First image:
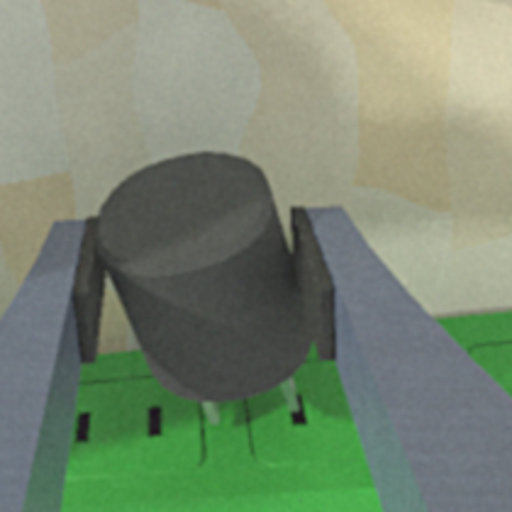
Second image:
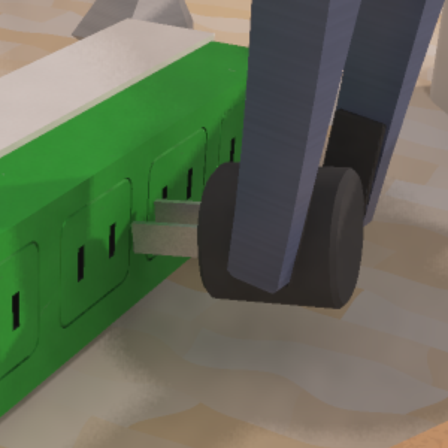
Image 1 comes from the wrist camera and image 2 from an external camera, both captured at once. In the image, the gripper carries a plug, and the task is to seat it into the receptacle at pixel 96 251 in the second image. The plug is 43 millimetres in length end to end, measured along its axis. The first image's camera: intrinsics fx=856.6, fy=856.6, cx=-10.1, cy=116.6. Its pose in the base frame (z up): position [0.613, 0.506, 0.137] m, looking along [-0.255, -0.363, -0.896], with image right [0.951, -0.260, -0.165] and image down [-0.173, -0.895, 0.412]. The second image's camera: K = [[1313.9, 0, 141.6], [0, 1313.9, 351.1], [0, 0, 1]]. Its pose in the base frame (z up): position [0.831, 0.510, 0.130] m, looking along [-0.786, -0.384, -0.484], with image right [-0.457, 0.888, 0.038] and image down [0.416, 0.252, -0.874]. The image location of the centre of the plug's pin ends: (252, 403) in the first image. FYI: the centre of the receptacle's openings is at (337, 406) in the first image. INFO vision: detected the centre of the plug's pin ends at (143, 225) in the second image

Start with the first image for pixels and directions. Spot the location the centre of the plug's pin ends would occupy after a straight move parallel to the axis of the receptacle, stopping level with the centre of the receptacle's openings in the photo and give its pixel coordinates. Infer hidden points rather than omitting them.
(255, 420)
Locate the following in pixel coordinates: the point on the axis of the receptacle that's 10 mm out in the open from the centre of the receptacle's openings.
(330, 358)
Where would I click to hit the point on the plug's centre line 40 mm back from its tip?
(183, 218)
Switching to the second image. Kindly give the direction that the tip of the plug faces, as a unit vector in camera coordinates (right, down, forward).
[-0.93, -0.10, 0.35]
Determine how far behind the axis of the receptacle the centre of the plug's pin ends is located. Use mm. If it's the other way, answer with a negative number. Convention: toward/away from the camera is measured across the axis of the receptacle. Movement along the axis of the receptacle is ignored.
11.0
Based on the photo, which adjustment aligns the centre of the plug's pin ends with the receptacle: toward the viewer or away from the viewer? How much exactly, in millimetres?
Toward, 11.0 mm
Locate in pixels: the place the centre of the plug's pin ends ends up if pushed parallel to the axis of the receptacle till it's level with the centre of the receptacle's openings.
(128, 221)
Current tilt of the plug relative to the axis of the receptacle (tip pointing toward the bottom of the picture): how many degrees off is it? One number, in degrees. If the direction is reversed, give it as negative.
9
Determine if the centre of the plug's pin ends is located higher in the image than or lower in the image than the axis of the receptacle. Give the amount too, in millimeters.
Higher, 7.4 mm
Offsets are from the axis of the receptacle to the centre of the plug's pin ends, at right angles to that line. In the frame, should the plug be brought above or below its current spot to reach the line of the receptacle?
Below
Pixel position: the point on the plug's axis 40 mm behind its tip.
(336, 238)
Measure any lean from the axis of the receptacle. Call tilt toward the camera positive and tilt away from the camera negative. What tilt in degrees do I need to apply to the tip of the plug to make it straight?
-3°
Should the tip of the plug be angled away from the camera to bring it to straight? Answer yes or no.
yes
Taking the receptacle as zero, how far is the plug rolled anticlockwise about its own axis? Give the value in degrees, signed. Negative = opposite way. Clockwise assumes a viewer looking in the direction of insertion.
0
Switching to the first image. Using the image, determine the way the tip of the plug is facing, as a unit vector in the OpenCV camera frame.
[0.38, 0.81, 0.44]
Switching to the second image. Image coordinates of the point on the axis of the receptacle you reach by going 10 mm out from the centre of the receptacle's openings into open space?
(141, 263)
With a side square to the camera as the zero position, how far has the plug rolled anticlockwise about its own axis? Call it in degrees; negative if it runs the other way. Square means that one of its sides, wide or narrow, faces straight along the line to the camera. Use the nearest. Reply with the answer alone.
22
